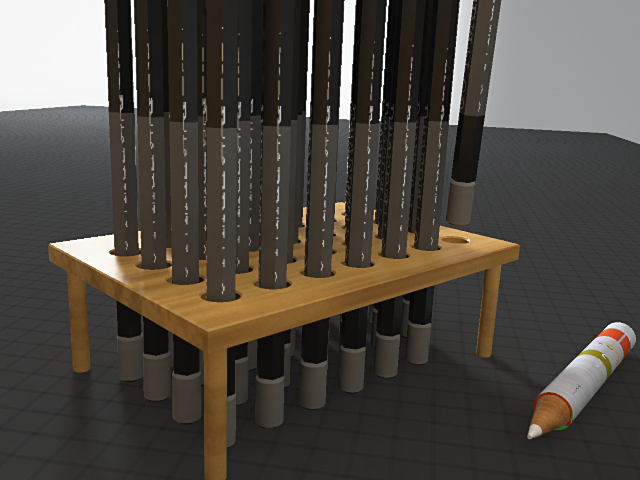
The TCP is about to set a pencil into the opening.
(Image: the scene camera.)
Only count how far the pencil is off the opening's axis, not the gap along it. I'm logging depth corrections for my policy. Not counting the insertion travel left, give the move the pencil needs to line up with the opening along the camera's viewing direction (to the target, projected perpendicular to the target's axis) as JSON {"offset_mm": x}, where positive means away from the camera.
{"offset_mm": 9.9}
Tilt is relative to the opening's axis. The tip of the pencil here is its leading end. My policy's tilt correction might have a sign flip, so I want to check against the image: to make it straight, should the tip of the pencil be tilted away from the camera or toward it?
The tip should be tilted toward the camera.
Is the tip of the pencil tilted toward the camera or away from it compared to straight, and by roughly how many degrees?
Away from the camera, 8°
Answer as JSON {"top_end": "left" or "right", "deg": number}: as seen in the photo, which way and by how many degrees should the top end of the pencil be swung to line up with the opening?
{"top_end": "left", "deg": 2}
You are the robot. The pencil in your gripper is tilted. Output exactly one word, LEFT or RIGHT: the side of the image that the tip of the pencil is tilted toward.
LEFT
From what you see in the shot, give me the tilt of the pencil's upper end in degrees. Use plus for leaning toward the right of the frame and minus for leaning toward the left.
2°
